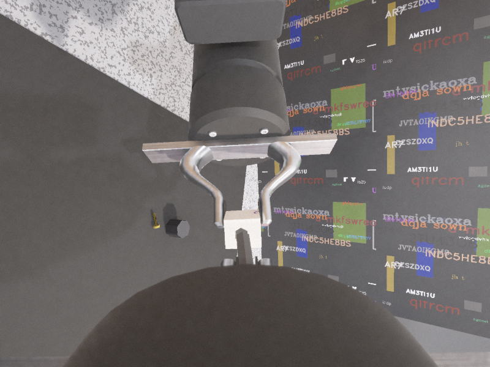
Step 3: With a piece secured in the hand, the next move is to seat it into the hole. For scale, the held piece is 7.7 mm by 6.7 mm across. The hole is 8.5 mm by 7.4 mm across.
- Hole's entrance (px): (241, 234)
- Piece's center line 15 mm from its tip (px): (244, 255)
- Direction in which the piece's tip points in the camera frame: [-0.07, -0.38, 0.92]
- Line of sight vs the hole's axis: 21°
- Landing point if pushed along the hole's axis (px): (243, 229)
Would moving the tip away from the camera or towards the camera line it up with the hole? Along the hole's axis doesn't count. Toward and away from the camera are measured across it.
Away
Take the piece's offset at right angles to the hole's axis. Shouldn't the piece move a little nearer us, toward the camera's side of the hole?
No
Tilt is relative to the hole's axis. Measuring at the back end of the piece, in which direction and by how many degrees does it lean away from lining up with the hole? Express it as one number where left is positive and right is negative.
-5°
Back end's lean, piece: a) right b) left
a
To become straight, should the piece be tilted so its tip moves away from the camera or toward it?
It should be tilted so its tip moves away from the camera.
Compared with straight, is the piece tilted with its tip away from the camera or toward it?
It's tilted with its tip toward the camera.
